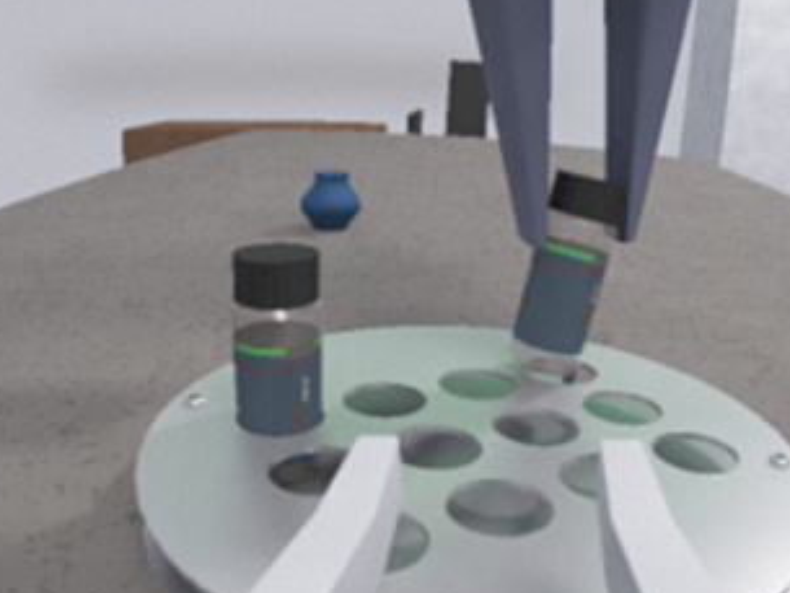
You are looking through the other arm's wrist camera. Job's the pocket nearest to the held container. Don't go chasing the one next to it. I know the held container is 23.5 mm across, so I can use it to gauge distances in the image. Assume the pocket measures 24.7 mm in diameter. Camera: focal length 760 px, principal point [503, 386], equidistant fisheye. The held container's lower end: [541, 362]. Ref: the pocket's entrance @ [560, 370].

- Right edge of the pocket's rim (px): [597, 374]
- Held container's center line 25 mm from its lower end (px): [561, 289]
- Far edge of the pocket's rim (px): [561, 357]
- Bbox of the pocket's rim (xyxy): [523, 356, 597, 384]
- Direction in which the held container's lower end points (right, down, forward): [-0.24, 0.91, 0.33]
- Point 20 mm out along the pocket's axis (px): [567, 312]
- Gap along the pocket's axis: 0.0029 m
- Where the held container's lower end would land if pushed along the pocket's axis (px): [540, 371]
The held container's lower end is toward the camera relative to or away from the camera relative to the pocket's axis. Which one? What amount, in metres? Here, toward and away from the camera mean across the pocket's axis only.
Hard to tell from this view: probably between 0.0060 m toward and 0.0040 m away. A closer look or another angle would help.
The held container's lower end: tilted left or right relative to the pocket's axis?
Left
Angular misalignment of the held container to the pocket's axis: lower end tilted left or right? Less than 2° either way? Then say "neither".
Left
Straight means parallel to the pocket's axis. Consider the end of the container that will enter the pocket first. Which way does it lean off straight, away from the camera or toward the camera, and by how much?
Toward the camera, 4°
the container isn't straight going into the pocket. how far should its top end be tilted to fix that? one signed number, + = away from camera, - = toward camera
-4°
